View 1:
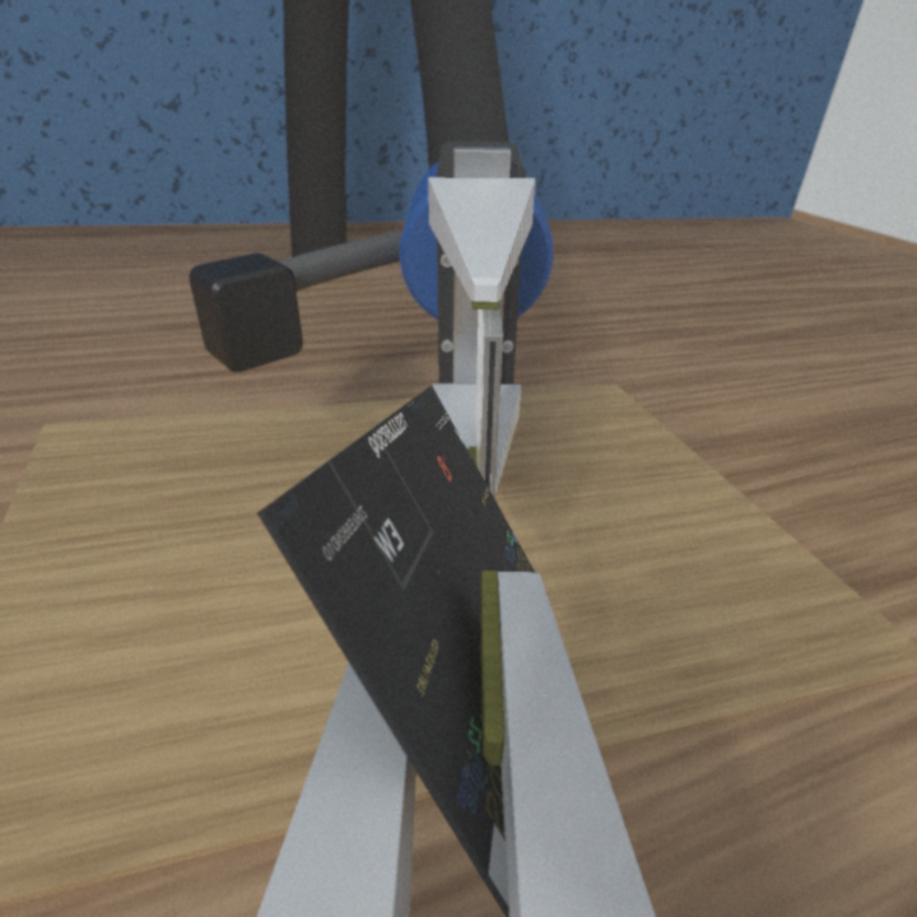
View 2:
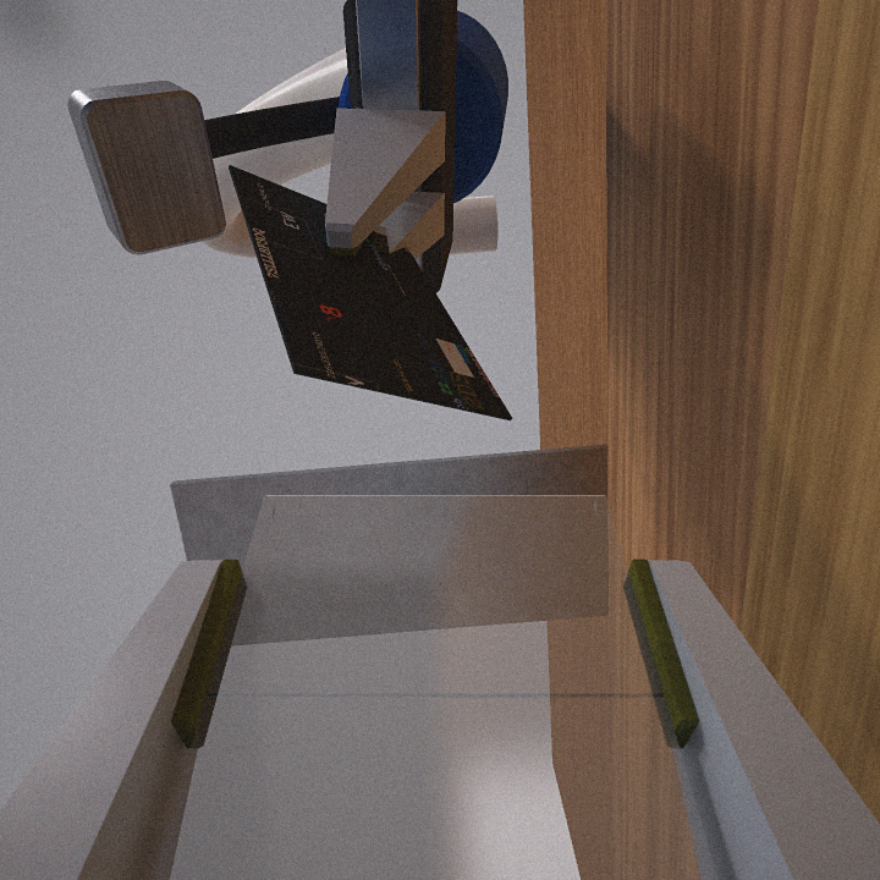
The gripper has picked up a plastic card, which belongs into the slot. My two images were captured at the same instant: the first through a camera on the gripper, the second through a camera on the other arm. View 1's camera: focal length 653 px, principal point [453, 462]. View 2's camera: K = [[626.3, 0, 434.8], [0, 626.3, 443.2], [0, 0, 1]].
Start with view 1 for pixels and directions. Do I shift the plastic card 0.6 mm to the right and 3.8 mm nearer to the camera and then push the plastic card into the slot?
Not yet. That move goes the wrong way. Tilt the plastic card's back end 6° to the right and 21° further from the camera, pivoting on its tip. Roll it 31° clockwise, as seen from its back end. Shift the plastic card 0.6 mm to the right and 3.8 mm further from the camera. Then guide it straight in.
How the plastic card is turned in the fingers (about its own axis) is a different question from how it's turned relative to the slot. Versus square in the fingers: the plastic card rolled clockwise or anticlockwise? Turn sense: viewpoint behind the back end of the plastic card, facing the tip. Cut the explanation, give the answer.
Anticlockwise
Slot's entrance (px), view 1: [489, 438]
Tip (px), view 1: [489, 492]
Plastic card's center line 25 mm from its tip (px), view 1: [476, 531]
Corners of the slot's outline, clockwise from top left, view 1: [489, 344], [496, 344], [488, 516], [483, 516]
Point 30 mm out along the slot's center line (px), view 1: [493, 510]
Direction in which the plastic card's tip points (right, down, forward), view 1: [0.15, -0.24, 0.96]
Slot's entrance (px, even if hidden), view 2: [435, 503]
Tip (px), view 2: [416, 399]
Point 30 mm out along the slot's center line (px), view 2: [435, 398]
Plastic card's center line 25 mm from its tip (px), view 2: [381, 327]
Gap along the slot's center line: 28.5 mm
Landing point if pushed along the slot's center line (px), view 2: [413, 499]
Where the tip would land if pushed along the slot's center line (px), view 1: [486, 425]
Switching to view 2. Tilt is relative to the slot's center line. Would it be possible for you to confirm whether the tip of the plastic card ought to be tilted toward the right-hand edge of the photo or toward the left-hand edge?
It ought to be tilted toward the left-hand edge.
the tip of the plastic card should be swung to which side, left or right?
left
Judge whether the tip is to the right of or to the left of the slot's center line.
Left
